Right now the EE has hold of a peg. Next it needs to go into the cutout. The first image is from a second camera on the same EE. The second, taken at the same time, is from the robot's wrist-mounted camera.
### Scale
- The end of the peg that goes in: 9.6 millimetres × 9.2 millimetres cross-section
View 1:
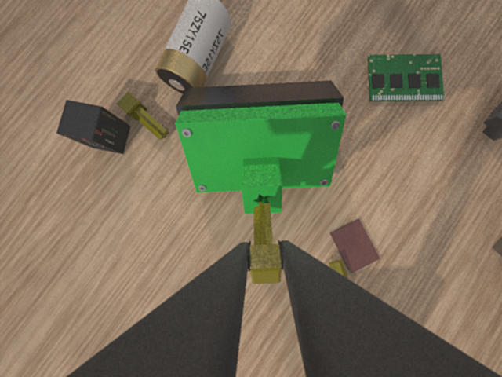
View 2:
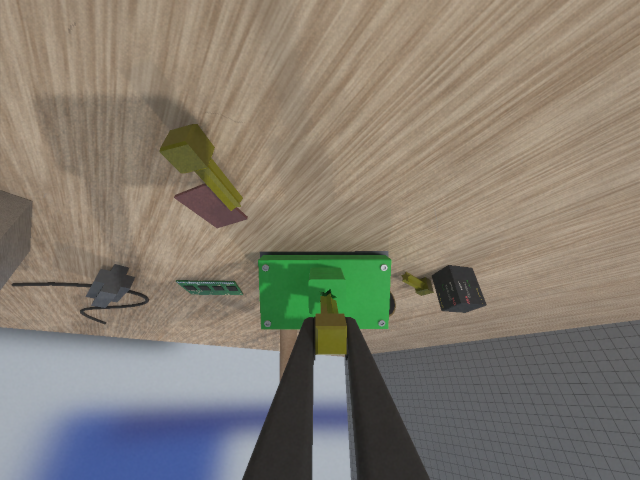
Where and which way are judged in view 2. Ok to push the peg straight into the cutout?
Yes. It's lined up and straight, so push it straight in.

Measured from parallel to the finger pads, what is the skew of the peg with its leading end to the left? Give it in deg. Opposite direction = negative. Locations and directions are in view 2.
0
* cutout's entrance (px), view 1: (262, 200)
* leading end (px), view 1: (262, 206)
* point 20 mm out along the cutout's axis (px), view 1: (263, 228)
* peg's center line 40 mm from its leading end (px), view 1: (265, 274)
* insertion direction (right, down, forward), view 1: [-0.02, -0.69, 0.73]
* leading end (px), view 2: (327, 300)
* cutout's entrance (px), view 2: (327, 297)
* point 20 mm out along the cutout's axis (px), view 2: (328, 312)
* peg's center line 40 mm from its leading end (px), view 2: (331, 339)
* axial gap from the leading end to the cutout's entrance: 5.0 mm
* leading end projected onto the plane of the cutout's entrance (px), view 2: (327, 297)
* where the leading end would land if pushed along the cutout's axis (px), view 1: (262, 200)

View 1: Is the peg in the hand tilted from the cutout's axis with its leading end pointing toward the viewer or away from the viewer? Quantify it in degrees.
0 degrees
